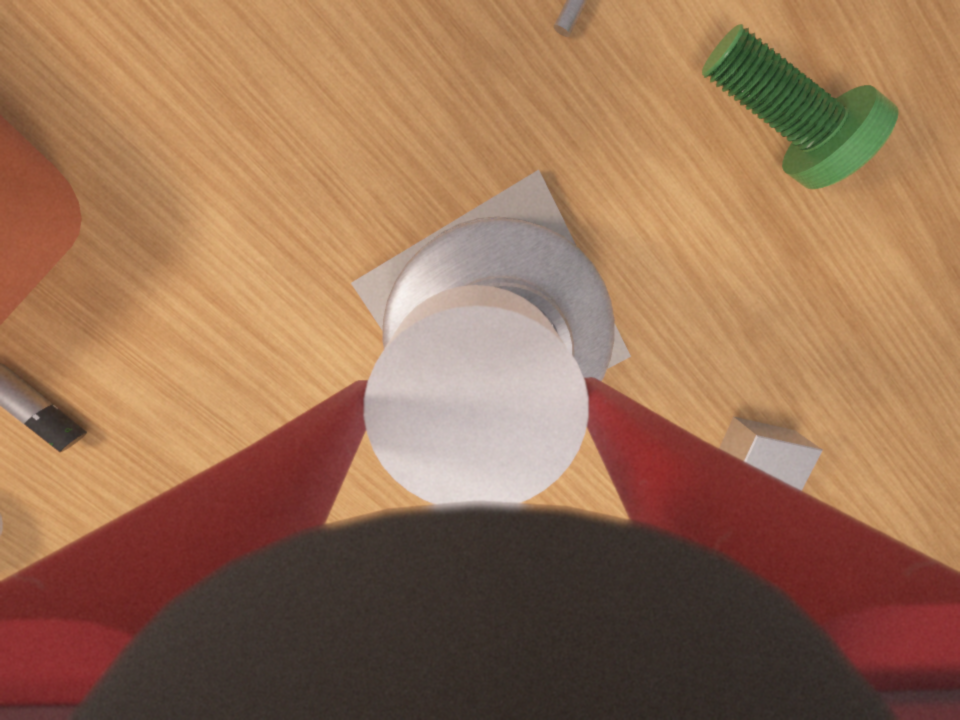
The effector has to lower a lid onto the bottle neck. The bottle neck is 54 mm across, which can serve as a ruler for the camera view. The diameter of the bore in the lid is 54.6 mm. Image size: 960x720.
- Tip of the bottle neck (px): (502, 355)
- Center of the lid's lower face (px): (475, 374)
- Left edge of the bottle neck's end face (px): (432, 363)
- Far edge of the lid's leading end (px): (485, 453)
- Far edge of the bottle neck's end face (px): (508, 419)
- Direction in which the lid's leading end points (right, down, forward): [-0.02, -0.31, 0.95]
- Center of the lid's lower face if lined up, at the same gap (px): (506, 374)
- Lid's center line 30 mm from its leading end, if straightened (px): (476, 413)
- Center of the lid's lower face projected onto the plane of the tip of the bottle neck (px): (475, 355)
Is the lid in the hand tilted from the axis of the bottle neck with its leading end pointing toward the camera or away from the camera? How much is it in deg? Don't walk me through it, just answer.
0 degrees
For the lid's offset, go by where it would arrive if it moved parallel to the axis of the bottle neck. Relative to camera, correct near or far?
Far
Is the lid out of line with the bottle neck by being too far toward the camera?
Yes
